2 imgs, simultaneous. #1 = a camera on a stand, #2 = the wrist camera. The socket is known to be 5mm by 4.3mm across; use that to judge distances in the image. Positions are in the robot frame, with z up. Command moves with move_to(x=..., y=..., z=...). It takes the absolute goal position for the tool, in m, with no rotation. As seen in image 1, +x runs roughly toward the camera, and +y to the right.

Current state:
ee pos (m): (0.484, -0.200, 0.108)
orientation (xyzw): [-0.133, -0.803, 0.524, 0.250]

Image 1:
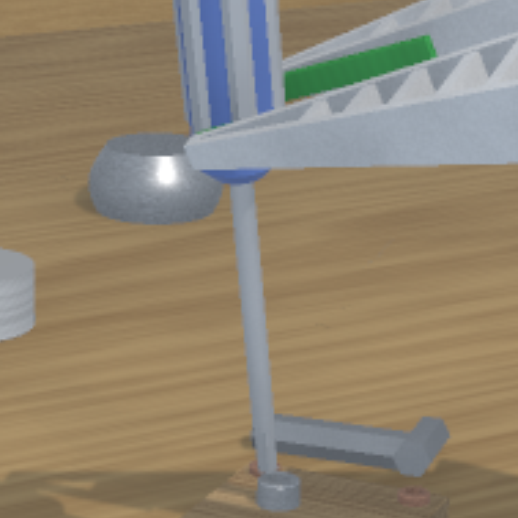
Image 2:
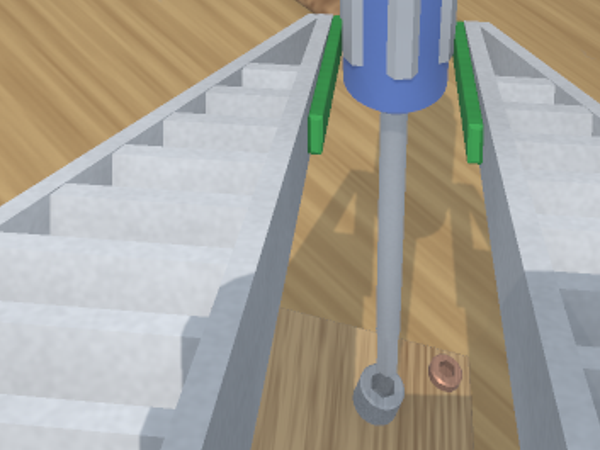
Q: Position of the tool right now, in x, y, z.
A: (0.484, -0.200, 0.108)
